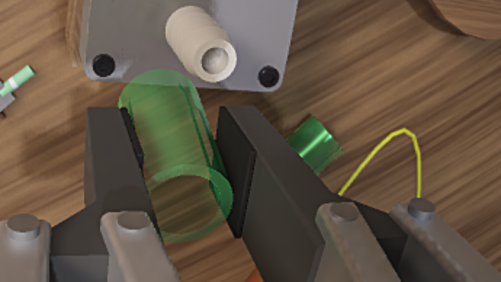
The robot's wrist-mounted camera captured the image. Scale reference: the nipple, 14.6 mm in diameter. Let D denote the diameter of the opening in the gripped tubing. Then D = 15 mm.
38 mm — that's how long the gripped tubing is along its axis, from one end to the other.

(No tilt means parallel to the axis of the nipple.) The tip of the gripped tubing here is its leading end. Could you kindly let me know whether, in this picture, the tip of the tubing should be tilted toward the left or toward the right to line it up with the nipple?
The tip should be tilted toward the left.

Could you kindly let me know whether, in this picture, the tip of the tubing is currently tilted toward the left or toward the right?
The tip is tilted toward the right.

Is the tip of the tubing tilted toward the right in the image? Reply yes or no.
yes

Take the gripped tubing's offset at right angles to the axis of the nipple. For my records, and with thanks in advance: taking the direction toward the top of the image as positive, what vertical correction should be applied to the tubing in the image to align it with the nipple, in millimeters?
+9.4 mm

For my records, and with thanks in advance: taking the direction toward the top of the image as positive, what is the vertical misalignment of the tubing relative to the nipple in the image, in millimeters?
-9.4 mm

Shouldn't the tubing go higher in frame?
Yes

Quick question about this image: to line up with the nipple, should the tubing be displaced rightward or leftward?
It should be displaced rightward.

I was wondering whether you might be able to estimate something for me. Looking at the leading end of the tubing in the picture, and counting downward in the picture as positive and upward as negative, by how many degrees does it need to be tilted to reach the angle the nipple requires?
+8°
